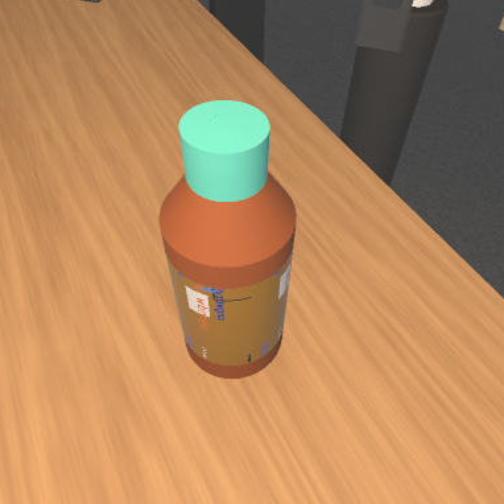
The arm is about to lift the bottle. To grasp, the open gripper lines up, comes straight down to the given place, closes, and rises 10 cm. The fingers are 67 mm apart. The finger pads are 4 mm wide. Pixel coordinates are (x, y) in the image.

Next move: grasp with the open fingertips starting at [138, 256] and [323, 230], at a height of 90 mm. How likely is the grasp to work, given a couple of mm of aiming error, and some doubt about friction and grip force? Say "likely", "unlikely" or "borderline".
borderline
